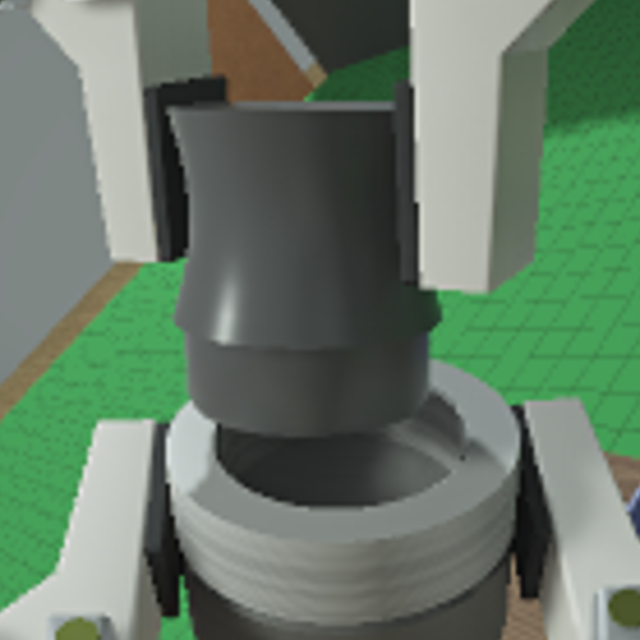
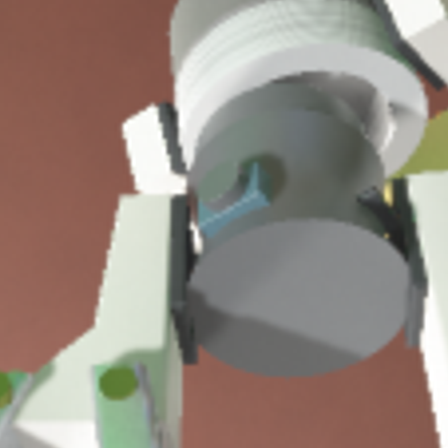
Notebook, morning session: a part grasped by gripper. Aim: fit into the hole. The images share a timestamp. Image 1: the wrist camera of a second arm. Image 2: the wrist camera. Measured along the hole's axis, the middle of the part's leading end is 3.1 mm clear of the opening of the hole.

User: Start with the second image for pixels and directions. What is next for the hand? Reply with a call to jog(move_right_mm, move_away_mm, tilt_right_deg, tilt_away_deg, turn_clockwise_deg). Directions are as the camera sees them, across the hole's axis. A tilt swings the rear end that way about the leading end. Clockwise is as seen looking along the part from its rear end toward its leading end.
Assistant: jog(4.5, 1.0, 3, 13, 0)
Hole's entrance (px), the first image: (342, 432)
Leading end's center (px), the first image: (308, 397)
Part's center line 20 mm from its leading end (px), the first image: (307, 224)
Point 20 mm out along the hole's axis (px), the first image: (335, 270)
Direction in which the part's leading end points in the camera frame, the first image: [0.00, 0.97, 0.25]
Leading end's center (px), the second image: (281, 152)
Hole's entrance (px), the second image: (306, 136)
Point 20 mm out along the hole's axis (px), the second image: (330, 236)
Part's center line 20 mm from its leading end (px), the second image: (291, 238)
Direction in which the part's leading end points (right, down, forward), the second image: [-0.05, -0.59, 0.81]
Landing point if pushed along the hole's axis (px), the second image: (278, 138)
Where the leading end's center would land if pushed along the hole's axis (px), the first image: (309, 420)

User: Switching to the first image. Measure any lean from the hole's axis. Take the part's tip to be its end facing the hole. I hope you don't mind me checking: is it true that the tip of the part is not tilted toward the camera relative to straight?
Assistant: No

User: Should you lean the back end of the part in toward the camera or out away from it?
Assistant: toward
